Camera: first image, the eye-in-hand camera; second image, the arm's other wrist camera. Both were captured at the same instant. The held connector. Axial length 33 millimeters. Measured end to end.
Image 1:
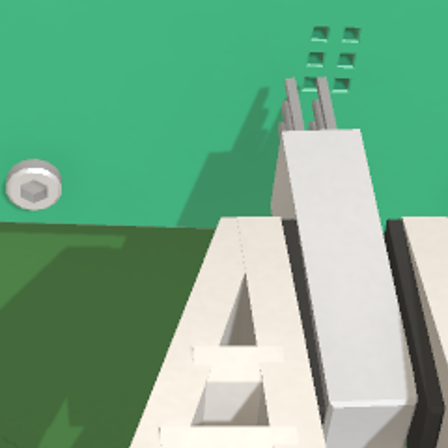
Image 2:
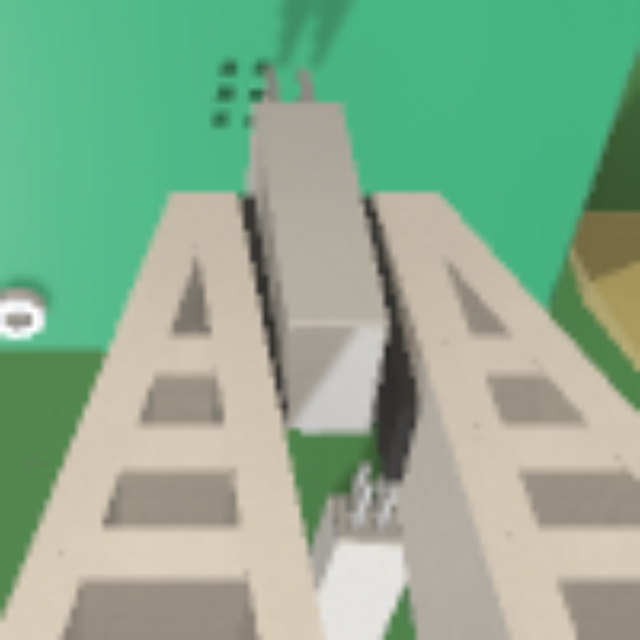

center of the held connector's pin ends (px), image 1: [301, 103]
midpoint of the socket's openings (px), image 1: [331, 59]
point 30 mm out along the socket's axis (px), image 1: [382, 313]
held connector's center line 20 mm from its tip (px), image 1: [337, 293]
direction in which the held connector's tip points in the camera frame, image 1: [-0.04, -0.77, 0.63]
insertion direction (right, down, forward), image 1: [0.00, -0.68, 0.73]
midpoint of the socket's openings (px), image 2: [242, 95]
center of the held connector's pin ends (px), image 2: [283, 102]
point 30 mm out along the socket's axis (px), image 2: [287, 379]
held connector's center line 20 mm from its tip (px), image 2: [309, 256]
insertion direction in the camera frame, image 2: [0.00, -0.68, 0.73]
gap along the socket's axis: 3.4 mm
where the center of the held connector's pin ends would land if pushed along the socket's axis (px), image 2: [278, 75]
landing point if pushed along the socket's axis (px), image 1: [297, 78]
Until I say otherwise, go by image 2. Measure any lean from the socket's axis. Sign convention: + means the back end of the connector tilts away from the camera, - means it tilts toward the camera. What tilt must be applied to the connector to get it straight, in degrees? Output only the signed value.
+8
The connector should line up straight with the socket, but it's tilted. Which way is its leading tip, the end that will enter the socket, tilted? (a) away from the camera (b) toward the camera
a
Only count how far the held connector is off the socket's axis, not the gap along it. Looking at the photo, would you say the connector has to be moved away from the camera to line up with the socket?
Yes
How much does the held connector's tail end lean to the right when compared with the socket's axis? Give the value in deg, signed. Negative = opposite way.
-1
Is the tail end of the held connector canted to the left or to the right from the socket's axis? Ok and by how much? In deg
1 deg left
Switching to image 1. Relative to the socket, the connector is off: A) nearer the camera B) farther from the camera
B
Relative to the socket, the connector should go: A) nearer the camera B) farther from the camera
A
